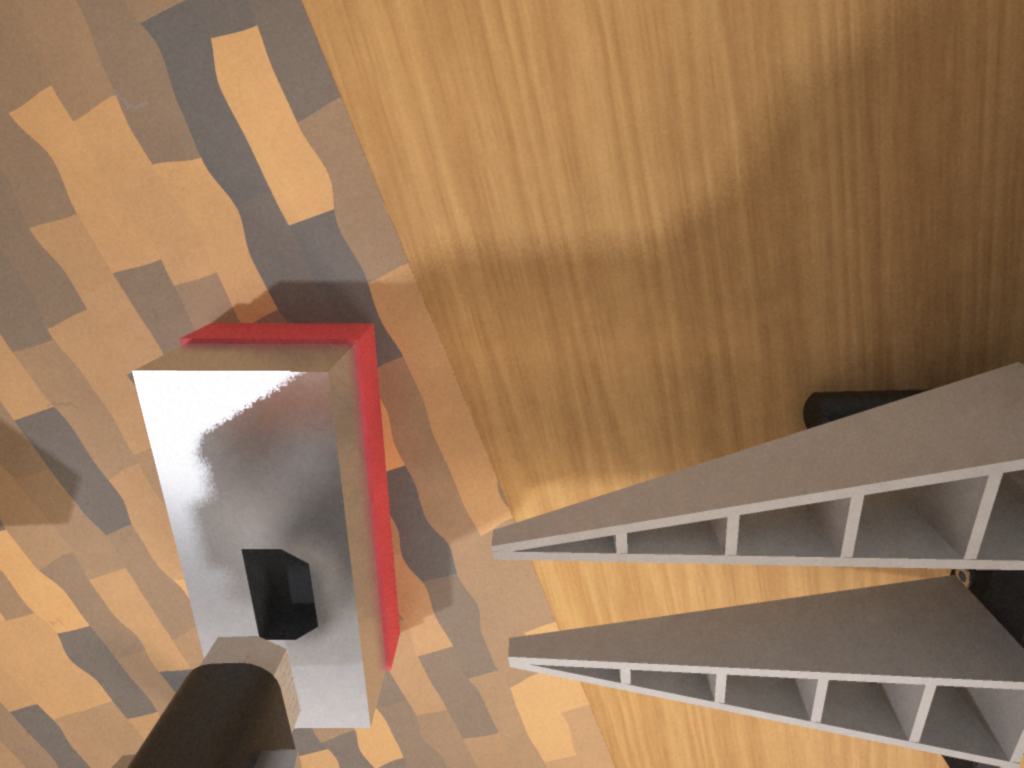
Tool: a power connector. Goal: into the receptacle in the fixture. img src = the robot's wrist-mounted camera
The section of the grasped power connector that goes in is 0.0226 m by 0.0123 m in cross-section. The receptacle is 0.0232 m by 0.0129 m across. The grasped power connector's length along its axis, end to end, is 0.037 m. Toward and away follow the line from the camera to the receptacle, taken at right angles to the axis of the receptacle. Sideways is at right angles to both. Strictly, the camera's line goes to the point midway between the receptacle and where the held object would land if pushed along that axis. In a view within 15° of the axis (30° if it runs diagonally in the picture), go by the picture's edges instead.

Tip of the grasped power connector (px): (262, 680)
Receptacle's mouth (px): (282, 595)
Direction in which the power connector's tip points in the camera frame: [-0.01, -0.35, 0.94]
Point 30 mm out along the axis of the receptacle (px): (207, 731)
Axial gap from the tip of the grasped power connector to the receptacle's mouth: 11 mm
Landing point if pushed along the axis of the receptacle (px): (284, 636)
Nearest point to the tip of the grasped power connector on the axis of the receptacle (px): (259, 636)
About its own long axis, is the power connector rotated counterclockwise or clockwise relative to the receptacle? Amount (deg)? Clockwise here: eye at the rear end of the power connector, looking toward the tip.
2° counterclockwise
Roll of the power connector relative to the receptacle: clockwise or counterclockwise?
Counterclockwise
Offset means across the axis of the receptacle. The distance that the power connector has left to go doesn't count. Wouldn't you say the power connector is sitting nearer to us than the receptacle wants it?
No
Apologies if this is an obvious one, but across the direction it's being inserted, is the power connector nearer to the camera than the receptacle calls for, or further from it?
further
